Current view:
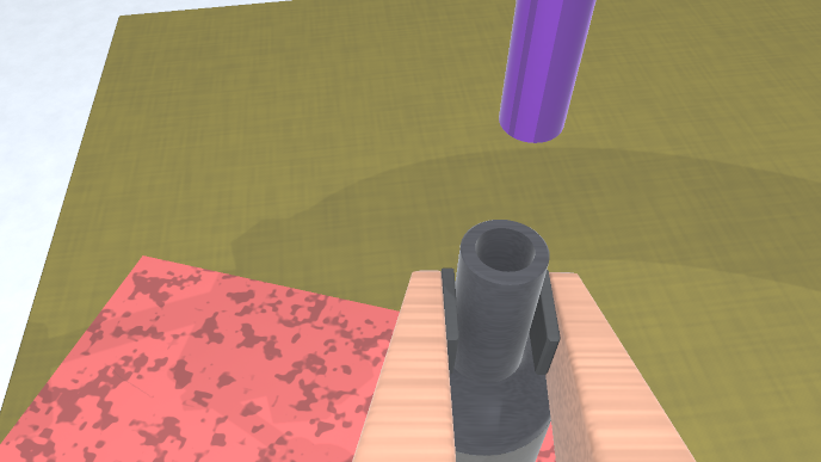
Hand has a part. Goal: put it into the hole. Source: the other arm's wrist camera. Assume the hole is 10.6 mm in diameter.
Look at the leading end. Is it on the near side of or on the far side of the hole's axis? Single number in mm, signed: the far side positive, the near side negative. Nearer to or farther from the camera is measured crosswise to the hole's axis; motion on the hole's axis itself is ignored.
-3.9
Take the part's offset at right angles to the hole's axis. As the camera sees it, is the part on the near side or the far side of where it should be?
the near side
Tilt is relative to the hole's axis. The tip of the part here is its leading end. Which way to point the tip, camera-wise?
Toward the camera.
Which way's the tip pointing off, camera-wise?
Away from the camera.
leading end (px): (531,119)
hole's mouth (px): (505,249)
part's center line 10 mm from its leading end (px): (543,59)
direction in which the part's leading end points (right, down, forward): [-0.02, 0.55, 0.83]
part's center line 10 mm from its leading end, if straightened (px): (545,54)
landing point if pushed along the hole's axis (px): (501,265)
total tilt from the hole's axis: 6 degrees
